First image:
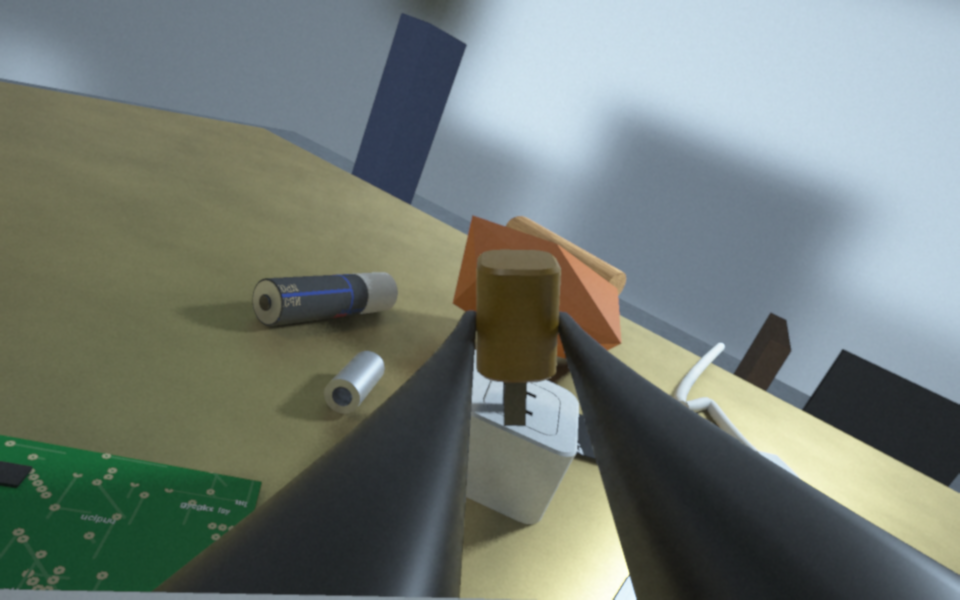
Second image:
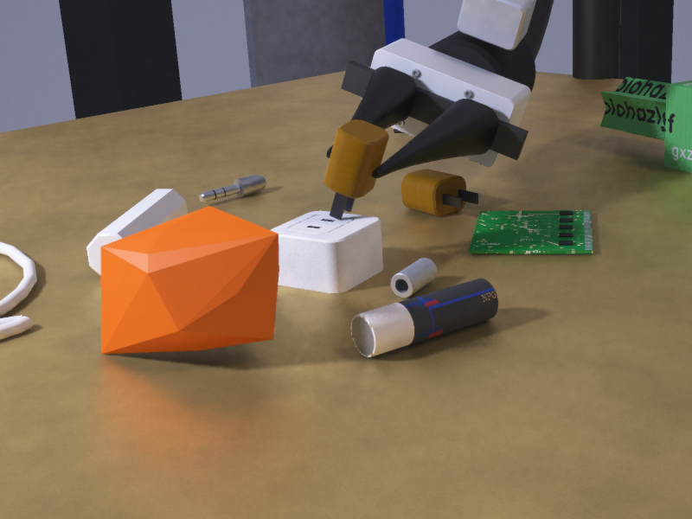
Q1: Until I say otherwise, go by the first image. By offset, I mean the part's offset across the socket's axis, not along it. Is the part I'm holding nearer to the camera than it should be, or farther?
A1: It's nearer than it should be.

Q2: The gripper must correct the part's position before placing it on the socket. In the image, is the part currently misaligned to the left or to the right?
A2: To the left

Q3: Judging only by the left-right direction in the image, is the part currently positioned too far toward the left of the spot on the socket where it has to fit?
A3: Yes

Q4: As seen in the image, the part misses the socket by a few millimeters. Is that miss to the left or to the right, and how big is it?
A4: To the left, 1.0 mm

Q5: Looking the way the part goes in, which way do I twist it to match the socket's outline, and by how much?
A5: Clockwise, 10°

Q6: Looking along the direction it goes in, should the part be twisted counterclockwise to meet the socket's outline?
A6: No.

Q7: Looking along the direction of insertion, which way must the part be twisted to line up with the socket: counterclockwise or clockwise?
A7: clockwise

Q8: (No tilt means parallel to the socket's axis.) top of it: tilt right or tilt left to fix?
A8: right
